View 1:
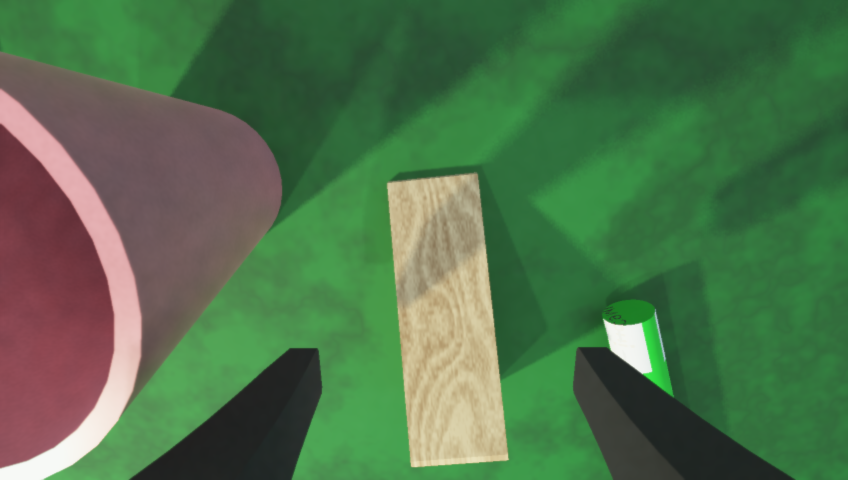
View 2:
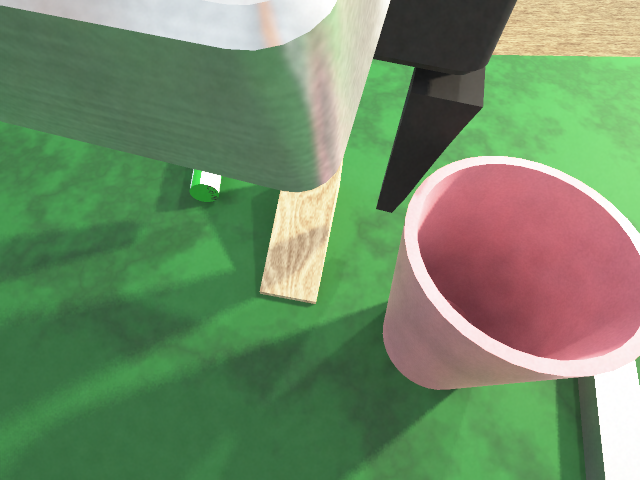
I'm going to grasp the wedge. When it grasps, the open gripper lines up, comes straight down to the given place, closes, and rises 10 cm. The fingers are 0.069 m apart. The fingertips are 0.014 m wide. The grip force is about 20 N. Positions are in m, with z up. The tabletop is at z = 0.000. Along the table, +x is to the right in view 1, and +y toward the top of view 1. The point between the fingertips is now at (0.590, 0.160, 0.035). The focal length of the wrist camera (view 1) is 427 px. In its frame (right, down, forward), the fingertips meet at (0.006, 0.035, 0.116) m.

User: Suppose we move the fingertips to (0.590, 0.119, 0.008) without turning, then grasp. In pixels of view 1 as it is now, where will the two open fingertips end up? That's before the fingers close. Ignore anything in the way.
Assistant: (348, 423) and (538, 423)

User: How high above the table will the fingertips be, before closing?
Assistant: 0.008 m

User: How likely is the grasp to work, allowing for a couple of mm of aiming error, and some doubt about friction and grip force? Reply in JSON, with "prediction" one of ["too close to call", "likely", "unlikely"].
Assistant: {"prediction": "unlikely"}

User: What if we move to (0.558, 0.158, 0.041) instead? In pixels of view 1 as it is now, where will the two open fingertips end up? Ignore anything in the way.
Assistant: (196, 387) and (457, 386)

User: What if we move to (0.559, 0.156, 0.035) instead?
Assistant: (212, 380) and (461, 380)

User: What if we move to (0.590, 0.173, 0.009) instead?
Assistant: (337, 287) and (552, 285)

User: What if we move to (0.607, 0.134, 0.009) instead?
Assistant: (395, 391) and (594, 390)

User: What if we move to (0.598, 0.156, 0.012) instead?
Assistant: (364, 338) and (576, 337)
